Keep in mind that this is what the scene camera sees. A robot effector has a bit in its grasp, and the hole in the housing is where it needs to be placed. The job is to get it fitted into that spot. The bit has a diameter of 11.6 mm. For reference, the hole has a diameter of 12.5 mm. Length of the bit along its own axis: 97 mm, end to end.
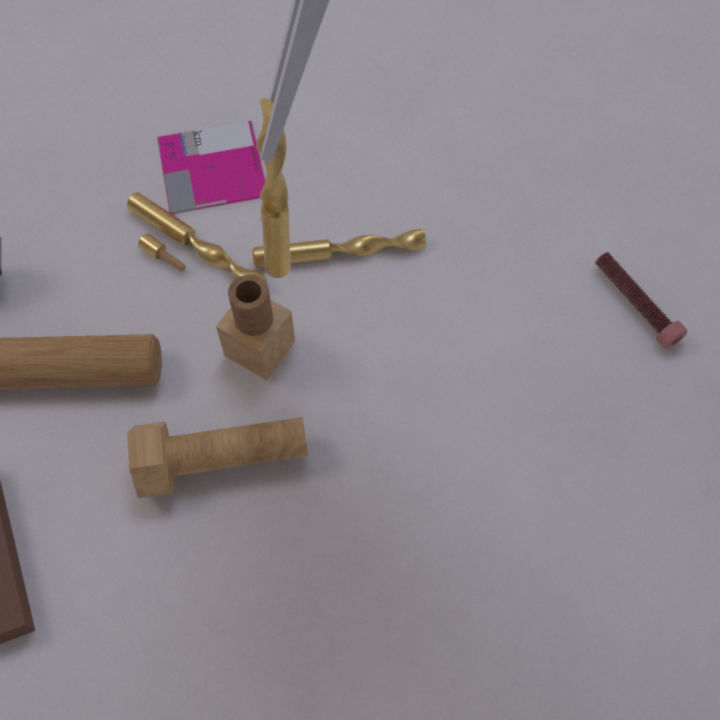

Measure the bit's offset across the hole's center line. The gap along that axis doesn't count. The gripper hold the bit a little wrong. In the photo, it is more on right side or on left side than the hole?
Right side
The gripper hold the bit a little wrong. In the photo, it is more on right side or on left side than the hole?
Right side
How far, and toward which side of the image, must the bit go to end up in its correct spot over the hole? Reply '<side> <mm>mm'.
left 15.3mm
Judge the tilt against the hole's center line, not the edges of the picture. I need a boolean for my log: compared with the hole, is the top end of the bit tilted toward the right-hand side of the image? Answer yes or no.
yes
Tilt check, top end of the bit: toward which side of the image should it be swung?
Left
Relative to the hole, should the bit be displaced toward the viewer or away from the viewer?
Away from the viewer
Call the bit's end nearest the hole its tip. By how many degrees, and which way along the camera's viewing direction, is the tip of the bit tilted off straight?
6° toward the camera
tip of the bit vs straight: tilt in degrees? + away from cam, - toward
-6°
